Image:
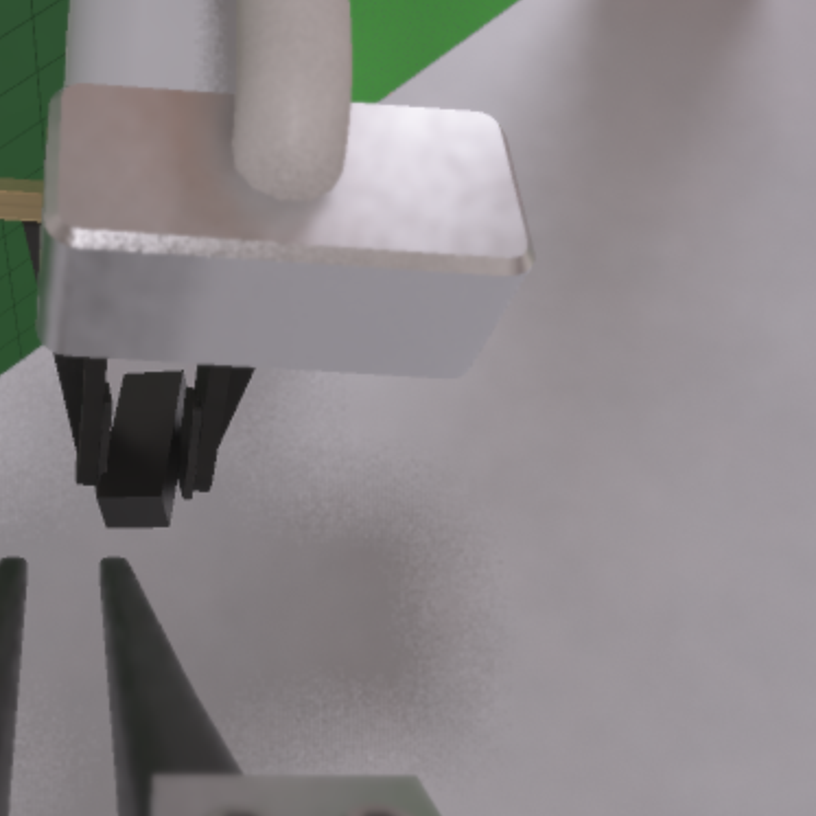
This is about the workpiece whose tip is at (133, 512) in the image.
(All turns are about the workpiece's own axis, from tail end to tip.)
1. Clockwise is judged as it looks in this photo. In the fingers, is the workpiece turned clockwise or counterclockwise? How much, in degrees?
Counterclockwise, 18°
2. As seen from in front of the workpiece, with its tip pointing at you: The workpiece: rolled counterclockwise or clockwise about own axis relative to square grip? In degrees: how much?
Counterclockwise, 18°
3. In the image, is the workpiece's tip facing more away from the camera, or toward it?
Toward
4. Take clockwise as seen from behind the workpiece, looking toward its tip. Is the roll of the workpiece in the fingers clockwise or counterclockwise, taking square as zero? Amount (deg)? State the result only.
Clockwise, 18°
